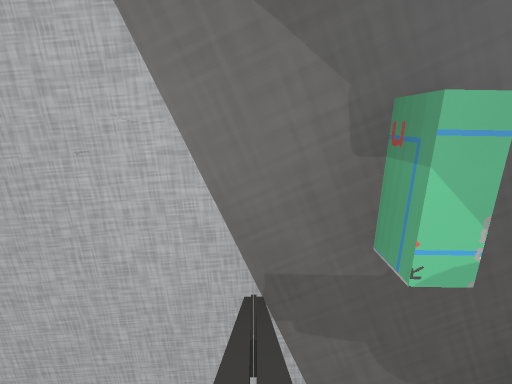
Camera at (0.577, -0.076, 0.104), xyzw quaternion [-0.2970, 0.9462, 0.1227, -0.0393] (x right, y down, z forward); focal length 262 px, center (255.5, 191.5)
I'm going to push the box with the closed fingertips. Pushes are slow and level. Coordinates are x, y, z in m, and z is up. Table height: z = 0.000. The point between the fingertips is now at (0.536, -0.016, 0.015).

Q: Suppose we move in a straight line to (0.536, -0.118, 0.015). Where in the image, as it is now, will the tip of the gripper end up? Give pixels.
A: (437, 90)

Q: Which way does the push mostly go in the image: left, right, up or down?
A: up

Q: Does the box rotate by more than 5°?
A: Yes
